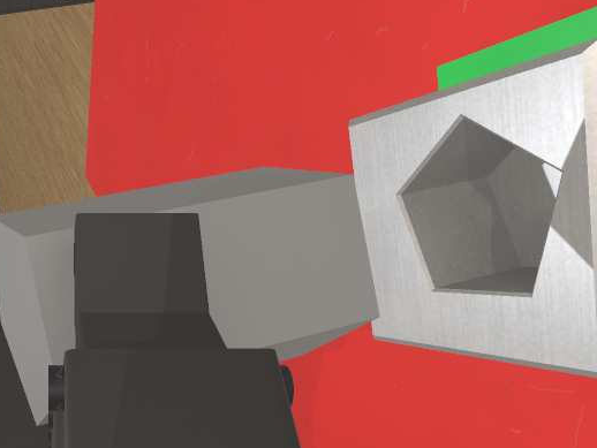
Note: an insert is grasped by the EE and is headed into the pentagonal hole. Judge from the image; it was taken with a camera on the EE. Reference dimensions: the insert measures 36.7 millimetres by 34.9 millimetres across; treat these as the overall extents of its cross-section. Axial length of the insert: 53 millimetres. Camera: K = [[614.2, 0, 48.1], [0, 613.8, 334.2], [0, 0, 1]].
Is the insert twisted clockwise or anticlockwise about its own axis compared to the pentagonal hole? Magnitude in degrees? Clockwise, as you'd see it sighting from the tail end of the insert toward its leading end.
24.0° anticlockwise
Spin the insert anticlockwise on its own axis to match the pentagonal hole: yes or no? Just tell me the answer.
No
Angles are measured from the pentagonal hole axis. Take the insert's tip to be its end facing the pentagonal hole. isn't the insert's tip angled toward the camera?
no
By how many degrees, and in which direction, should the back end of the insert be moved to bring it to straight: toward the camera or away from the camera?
3.6°, away from the camera
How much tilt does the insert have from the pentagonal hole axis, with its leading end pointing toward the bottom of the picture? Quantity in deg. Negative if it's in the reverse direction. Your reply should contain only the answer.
0.0
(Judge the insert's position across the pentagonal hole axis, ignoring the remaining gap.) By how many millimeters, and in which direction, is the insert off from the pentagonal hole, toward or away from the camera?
8 mm toward the camera
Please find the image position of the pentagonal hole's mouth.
(469, 215)
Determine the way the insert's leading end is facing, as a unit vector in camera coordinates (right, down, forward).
[0.95, -0.22, 0.23]
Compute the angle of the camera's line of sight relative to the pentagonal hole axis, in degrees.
44.8
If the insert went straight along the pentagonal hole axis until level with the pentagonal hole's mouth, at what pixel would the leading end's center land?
(503, 213)
